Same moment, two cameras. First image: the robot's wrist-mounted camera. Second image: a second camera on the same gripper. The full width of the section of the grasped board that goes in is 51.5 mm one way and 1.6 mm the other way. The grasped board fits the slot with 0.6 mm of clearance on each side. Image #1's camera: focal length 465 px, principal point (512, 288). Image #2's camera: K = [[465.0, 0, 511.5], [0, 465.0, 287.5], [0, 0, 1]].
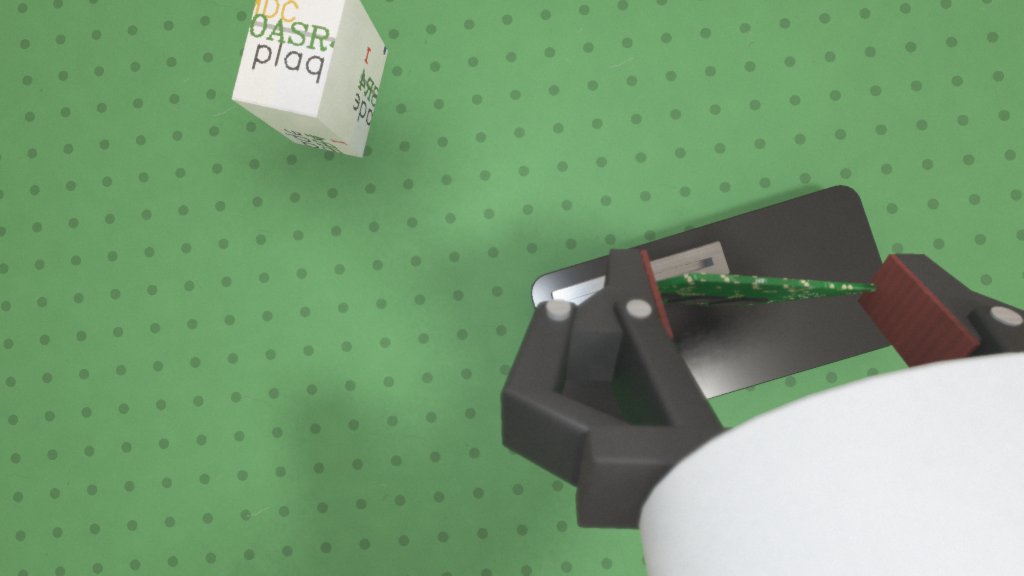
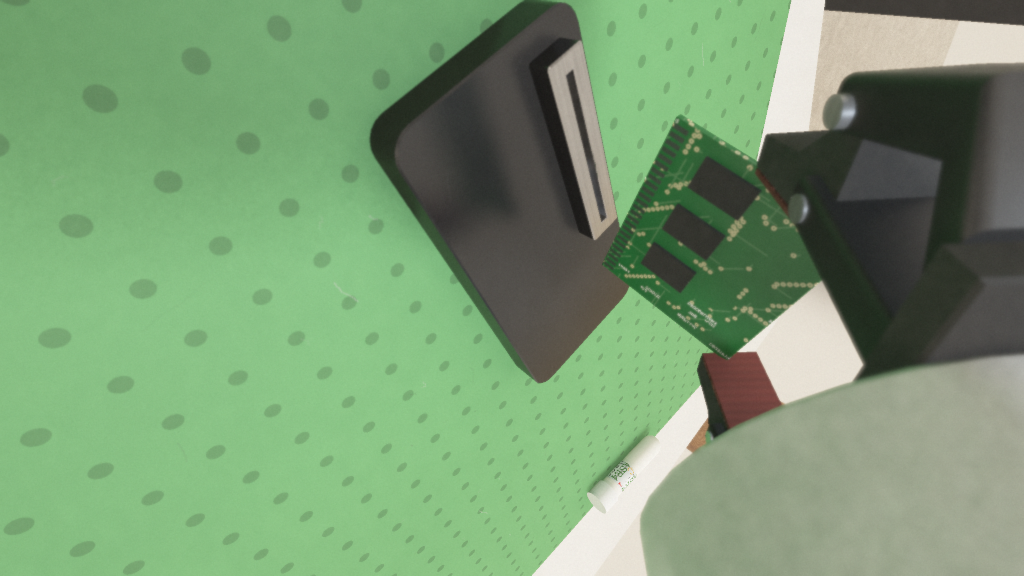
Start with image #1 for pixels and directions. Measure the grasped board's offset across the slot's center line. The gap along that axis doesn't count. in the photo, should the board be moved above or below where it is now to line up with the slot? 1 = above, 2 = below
1

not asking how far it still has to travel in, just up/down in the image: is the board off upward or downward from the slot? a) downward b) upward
a

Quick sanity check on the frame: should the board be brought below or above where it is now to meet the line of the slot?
Above

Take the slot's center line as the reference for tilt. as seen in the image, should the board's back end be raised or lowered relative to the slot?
it should be lowered.

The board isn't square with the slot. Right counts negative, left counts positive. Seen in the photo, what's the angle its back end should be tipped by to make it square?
20°

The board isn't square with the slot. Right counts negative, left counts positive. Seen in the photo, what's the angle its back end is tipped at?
-20°

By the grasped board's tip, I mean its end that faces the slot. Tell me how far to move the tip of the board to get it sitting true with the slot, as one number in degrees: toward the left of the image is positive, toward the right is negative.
-20°

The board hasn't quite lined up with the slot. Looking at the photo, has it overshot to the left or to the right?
It has overshot to the right.

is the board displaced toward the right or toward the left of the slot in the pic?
toward the right

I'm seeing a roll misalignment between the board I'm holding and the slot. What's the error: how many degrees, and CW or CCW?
18° CW

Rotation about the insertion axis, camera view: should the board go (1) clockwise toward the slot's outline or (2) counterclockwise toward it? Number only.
2
